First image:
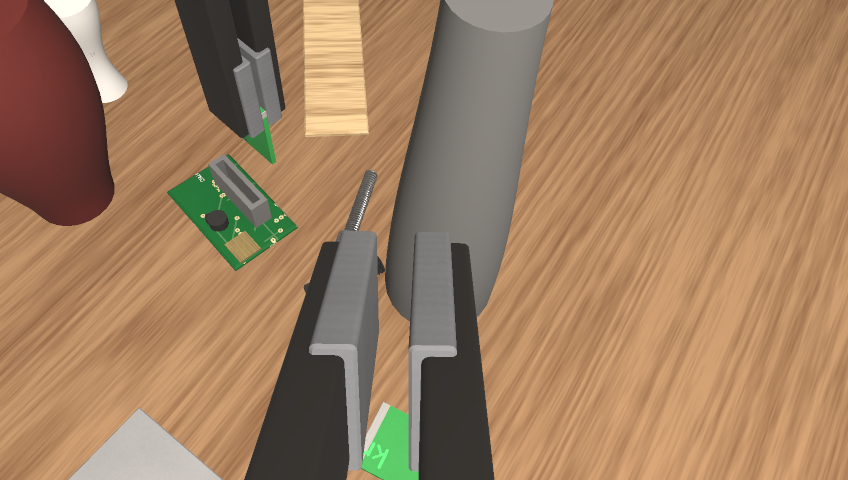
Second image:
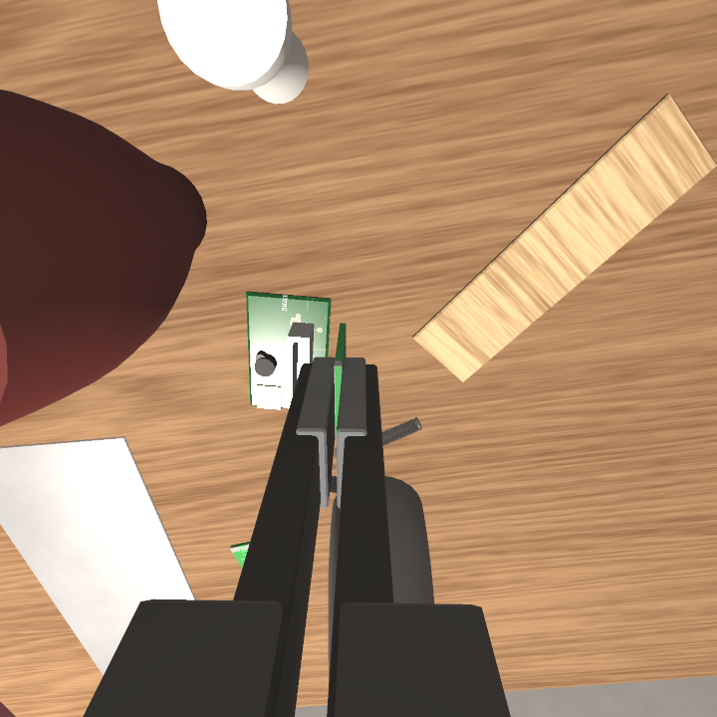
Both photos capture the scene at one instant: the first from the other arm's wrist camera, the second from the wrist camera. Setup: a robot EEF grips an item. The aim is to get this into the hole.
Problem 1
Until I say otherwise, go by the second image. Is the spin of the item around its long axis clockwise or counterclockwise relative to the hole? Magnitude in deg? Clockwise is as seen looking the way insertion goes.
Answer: 4° counterclockwise

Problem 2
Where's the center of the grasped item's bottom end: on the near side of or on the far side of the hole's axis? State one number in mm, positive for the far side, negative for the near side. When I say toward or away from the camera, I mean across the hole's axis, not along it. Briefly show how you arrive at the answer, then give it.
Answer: The second image: leading end at (343, 354), hole at (297, 374)
The first image: leading end at (255, 146), hole at (237, 181)
Let g be the gap along the axis, d the offset away from the second image's camera, and s the offset to the right in the second image
s ≈ 14.4 mm
In the second image it looks -11.2 mm out along the axis: 0.5 g + 0.86 d - 0.08 s = -11.2
In the first image it looks 12.0 mm out along the axis: 0.59 g - 0.78 d + 0.19 s = 12.0
Solving: g = 0.1 mm, d = -11.8 mm
Answer: -11.8

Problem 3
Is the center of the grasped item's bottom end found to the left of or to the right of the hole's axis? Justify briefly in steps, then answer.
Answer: Leading end at (343, 354), hole at (297, 374)
Gap along the axis ≈ 0.2 mm
Pushed straight in, it lands at (343, 354)
Its miss has a component of 40.4 px right
Scale that way ≈ 2.8 px/mm
Offset = 40.4 / 2.8 = 14.4 mm
Answer: right
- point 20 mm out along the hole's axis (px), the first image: (228, 151)
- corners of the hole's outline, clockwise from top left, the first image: (215, 164), (222, 159), (260, 199), (252, 204)
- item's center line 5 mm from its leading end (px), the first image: (253, 139)
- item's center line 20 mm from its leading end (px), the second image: (340, 382)
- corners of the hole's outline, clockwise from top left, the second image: (293, 342), (303, 342), (302, 405), (292, 404)
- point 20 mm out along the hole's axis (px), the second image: (288, 404)
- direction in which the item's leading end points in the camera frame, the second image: [0.01, -0.44, 0.90]
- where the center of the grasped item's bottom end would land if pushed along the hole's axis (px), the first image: (255, 147)

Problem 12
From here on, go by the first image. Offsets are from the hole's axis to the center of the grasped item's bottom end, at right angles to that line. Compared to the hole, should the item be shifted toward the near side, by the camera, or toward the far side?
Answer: Toward the near side, 15.1 mm.

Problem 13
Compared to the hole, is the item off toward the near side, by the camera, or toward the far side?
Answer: Toward the far side, 15.1 mm.
